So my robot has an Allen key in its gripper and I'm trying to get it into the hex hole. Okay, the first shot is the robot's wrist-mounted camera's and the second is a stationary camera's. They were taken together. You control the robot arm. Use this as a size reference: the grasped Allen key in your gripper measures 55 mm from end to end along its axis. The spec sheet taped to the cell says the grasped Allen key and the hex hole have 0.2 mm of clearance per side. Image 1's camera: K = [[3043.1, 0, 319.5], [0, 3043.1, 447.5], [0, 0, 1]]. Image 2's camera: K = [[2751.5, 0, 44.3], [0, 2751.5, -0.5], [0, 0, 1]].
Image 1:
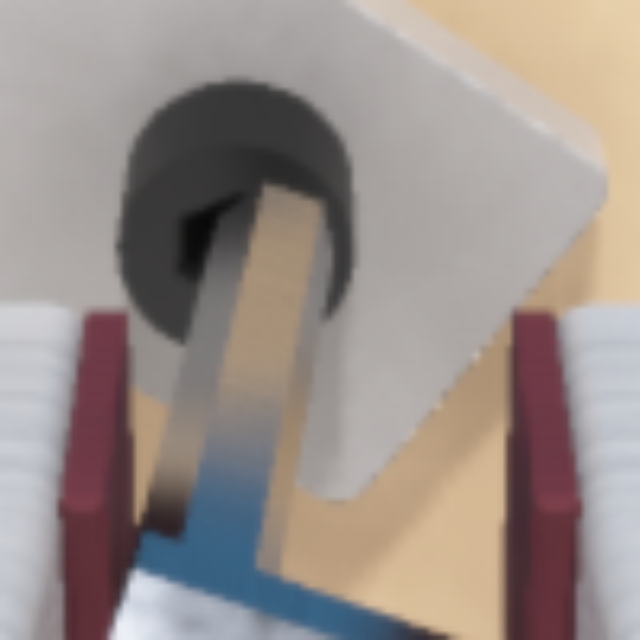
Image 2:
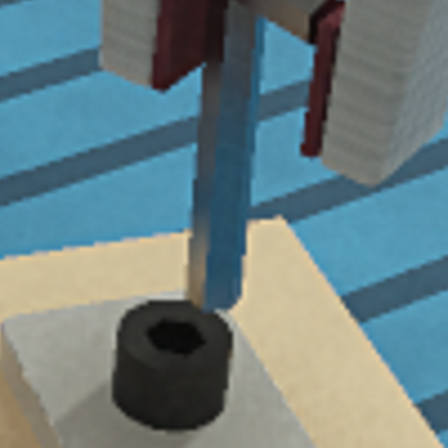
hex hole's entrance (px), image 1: (235, 253)
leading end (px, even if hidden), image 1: (276, 235)
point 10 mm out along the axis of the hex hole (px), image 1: (232, 322)
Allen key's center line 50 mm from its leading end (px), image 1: (194, 618)
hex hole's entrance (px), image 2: (175, 334)
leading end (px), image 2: (212, 300)
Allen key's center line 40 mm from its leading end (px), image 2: (234, 45)
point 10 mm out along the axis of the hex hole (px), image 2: (182, 277)
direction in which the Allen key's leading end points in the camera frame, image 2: [-0.05, 0.90, 0.44]
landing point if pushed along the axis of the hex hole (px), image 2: (208, 329)
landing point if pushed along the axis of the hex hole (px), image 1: (277, 200)

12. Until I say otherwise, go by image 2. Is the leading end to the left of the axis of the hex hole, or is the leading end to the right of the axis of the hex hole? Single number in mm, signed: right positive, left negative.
5

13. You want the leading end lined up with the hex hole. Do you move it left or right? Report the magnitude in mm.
left, 5 mm

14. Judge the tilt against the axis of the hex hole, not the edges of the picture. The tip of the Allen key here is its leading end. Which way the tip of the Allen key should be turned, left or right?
It should be turned to the left.

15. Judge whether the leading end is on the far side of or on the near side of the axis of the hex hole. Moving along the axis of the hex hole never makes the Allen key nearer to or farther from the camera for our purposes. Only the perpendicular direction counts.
far side

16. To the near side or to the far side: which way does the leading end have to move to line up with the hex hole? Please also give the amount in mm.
near side, 2 mm

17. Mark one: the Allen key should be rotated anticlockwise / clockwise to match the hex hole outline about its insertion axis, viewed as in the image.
clockwise

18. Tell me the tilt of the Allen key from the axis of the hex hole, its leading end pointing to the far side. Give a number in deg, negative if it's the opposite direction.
-5

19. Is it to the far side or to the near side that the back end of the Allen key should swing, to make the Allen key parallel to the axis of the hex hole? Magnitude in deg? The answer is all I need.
near side, 5 degrees

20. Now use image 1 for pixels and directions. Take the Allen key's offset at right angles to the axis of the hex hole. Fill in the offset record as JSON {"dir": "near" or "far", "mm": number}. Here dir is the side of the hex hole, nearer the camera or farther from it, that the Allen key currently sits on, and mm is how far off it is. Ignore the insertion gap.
{"dir": "near", "mm": 4}

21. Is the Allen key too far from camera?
No
